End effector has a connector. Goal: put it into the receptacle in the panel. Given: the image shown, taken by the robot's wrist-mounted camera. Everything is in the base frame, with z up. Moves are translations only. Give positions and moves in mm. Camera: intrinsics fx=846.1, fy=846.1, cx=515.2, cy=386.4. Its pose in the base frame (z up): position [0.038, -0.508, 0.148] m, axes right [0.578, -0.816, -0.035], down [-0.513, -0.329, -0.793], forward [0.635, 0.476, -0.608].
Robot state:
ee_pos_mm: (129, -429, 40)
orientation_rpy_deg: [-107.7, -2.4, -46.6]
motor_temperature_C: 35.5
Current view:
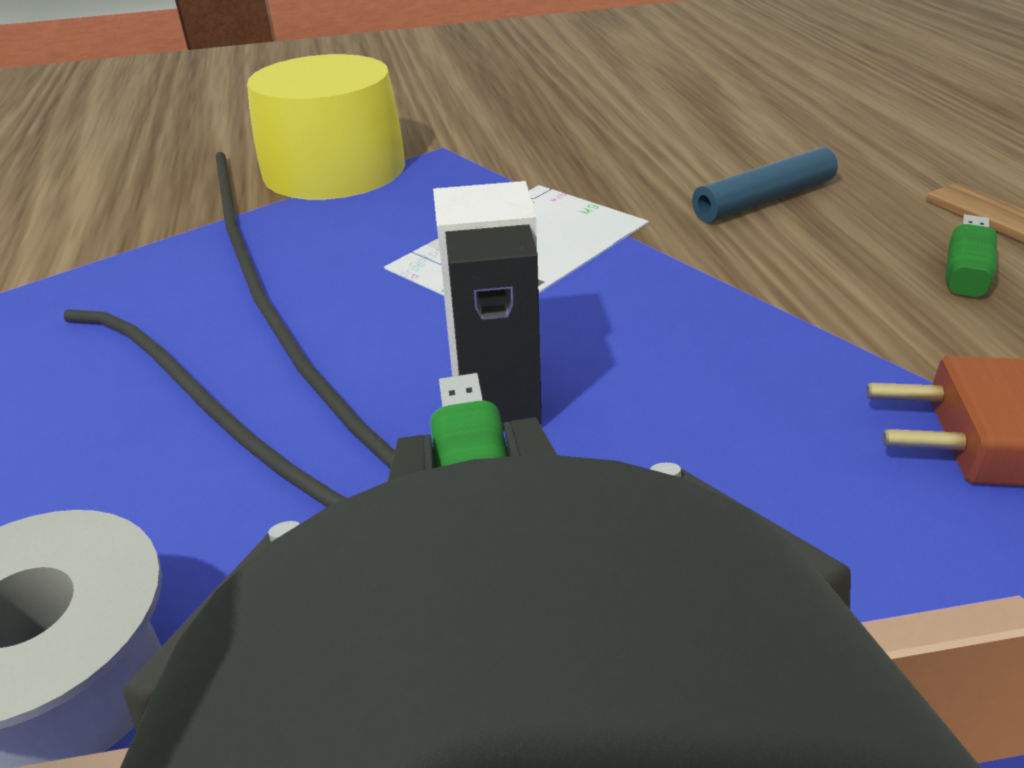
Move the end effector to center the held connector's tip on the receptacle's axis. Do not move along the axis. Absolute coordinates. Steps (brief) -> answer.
Now at (129, -429, 40)
Move by (7, -8, 2)
x: 129 + 7 = 136
y: -429 - 8 = -437
z: 40 + 2 = 42
So: (136, -437, 42)

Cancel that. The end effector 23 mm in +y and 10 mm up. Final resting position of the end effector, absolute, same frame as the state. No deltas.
(129, -406, 50)
